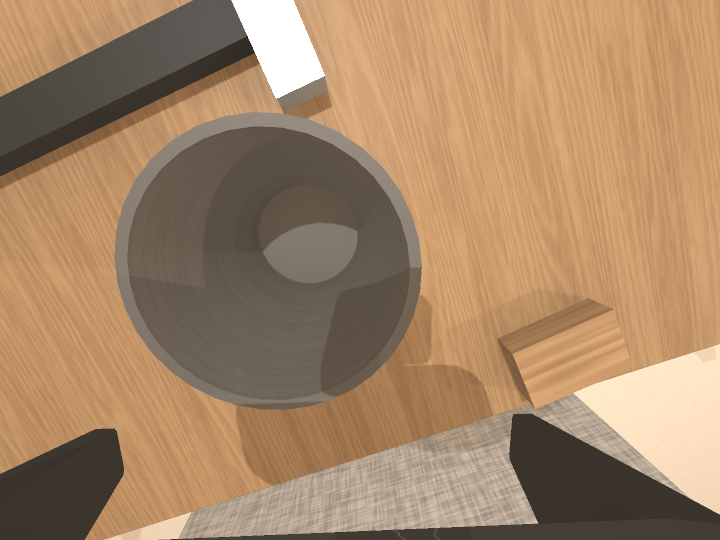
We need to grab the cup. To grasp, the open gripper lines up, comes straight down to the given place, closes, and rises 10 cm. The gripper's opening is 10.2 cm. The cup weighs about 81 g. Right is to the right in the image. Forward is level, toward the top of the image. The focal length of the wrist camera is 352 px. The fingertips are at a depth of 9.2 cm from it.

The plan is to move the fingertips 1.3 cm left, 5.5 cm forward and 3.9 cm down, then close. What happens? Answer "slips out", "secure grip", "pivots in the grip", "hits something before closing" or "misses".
secure grip

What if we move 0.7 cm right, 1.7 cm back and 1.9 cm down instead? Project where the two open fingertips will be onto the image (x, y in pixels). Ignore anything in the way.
[189, 452] and [502, 441]

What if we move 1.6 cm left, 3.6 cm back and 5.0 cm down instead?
[171, 439] and [414, 430]

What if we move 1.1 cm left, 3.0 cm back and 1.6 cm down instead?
[131, 495] and [447, 483]

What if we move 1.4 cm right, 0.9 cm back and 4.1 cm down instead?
[231, 393] and [498, 384]

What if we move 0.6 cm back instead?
[124, 470] and [508, 455]

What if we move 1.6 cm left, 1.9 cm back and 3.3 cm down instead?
[140, 431] and [421, 421]

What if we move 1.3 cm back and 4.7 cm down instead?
[200, 394] and [455, 385]
